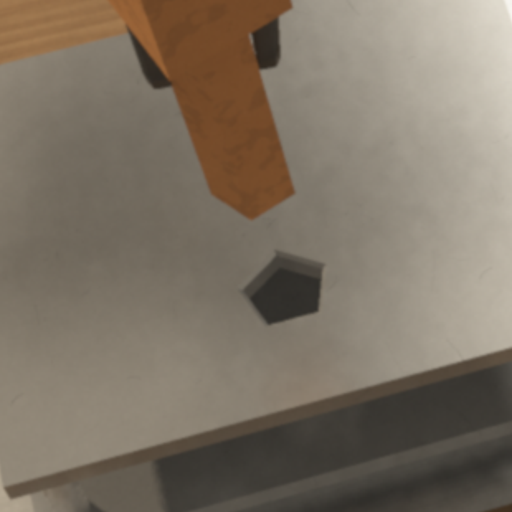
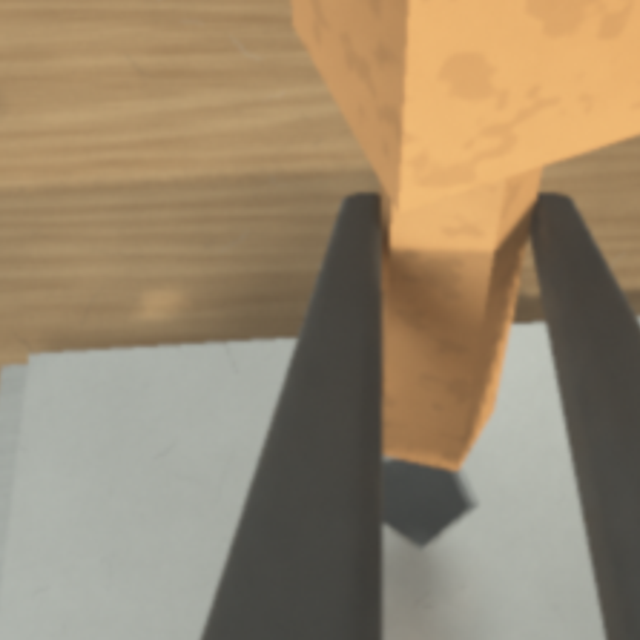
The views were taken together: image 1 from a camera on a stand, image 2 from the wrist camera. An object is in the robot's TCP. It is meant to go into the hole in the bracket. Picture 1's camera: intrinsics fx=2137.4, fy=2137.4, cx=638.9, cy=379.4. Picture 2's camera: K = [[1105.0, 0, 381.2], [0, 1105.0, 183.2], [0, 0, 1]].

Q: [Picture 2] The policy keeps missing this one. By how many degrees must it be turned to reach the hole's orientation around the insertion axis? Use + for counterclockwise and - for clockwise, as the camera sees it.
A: -19°
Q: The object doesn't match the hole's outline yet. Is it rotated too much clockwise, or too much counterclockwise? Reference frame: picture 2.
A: It's rotated too much counterclockwise.
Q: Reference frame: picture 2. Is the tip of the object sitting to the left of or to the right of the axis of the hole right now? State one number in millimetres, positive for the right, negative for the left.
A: 0.4
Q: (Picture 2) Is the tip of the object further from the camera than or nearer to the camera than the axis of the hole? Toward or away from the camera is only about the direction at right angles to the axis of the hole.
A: nearer
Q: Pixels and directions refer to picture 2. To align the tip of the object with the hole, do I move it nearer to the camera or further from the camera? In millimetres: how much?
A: 1.6 mm further
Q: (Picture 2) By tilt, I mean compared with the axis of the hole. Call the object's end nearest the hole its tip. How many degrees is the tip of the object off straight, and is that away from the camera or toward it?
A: 5°, toward the camera
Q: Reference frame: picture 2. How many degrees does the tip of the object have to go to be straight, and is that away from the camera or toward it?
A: 5°, away from the camera
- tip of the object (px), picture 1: [254, 182]
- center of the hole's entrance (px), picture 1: [285, 288]
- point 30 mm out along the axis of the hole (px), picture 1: [250, 166]
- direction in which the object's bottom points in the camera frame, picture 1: [0.00, 0.41, 0.91]
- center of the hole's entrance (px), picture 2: [418, 489]
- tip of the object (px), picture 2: [430, 415]
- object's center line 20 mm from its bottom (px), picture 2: [443, 290]
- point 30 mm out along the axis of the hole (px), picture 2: [430, 371]
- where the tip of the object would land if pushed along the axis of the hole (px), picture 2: [420, 504]
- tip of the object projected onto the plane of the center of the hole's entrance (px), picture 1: [282, 278]
